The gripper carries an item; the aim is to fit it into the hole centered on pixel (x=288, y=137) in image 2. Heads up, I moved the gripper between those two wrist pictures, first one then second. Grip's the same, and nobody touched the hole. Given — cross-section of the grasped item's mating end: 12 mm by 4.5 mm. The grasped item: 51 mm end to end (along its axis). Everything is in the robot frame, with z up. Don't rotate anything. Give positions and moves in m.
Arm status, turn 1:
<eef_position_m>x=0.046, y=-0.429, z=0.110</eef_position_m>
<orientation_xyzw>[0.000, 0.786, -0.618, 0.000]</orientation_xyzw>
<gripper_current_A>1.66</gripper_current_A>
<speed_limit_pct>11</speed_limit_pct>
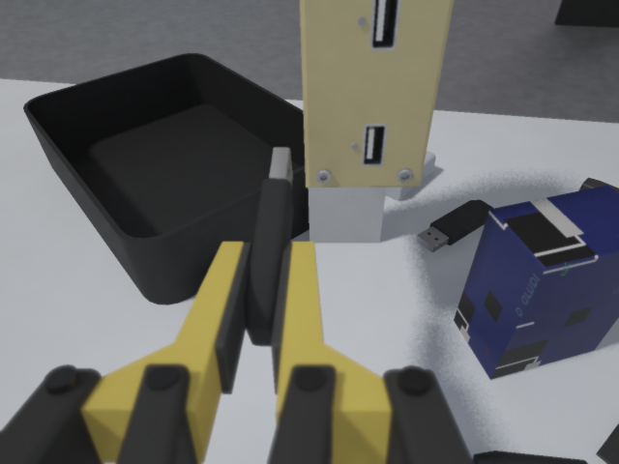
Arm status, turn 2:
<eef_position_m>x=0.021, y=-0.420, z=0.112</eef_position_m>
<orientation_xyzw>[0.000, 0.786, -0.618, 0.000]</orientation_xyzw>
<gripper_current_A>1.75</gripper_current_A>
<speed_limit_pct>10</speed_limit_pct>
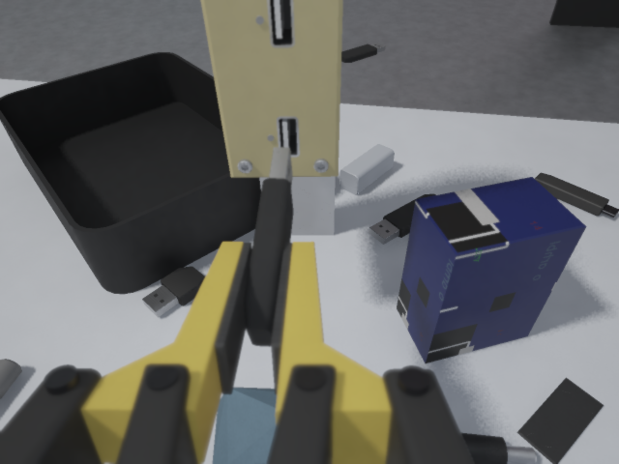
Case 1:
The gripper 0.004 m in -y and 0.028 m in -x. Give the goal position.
x=-0.007, y=-0.424, z=0.112

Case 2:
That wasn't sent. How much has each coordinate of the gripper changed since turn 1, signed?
x=-0.025, y=0.009, z=0.002
